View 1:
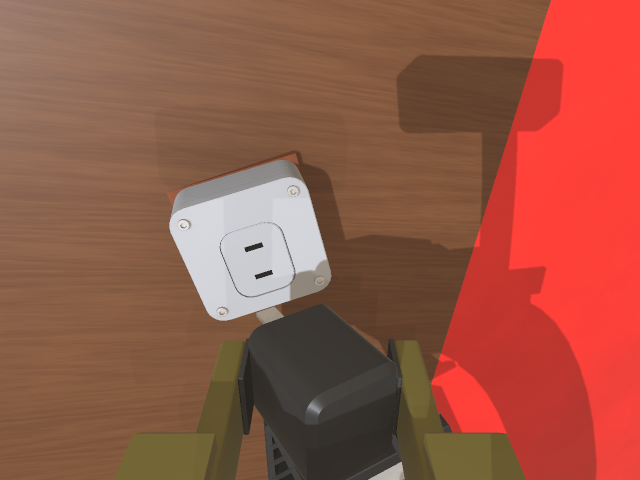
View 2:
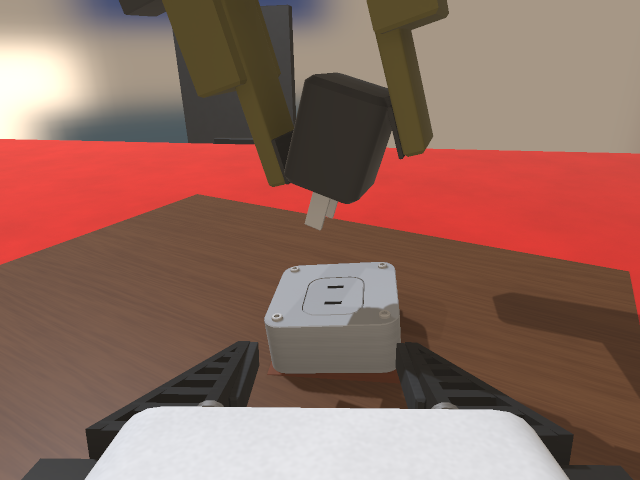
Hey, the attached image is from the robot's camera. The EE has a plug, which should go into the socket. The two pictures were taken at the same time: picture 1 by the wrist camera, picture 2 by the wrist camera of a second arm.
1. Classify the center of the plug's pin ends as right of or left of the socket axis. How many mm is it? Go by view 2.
2.6 mm left
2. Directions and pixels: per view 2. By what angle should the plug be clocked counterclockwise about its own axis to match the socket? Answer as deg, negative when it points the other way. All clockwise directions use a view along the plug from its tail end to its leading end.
14
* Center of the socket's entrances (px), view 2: [334, 294]
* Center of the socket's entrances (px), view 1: [258, 261]
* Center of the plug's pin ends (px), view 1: [266, 327]
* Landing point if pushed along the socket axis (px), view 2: [328, 301]
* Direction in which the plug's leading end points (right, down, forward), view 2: [-0.25, 0.85, 0.46]
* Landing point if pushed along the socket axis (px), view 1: [258, 273]
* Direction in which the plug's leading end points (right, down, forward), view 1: [-0.54, -0.36, 0.77]
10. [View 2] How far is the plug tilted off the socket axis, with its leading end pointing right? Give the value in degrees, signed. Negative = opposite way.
-20
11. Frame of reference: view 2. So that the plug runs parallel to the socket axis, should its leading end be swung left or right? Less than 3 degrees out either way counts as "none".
Right
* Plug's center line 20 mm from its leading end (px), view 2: [333, 170]
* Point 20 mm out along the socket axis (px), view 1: [263, 289]
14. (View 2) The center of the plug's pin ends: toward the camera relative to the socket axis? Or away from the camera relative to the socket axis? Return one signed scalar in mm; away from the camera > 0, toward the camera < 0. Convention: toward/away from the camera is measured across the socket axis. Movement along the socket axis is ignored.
-4.8
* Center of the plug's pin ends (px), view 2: [319, 221]
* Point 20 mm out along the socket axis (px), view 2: [329, 250]
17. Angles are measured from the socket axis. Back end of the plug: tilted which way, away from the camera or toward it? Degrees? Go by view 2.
Toward the camera, 7°
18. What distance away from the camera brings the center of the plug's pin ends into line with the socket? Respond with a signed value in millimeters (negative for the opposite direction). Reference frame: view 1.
-5.4
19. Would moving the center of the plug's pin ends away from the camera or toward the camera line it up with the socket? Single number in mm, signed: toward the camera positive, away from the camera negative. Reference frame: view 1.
5.4
